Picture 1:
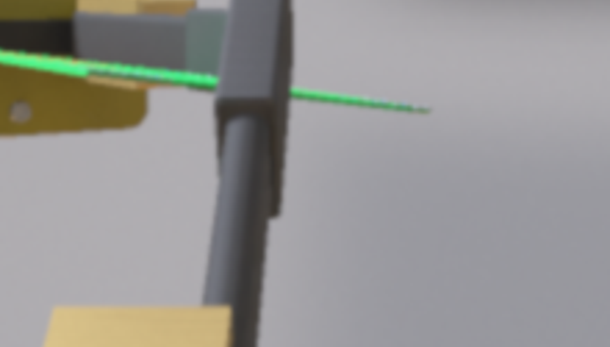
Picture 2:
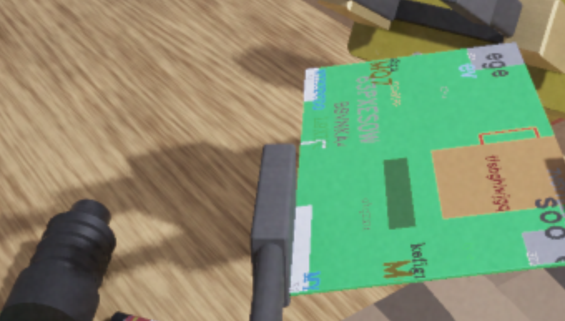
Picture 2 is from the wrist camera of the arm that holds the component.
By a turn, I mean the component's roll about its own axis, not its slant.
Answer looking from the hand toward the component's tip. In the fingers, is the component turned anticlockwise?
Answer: Yes

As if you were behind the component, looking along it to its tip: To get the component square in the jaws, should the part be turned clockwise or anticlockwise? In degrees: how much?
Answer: Clockwise, 8°
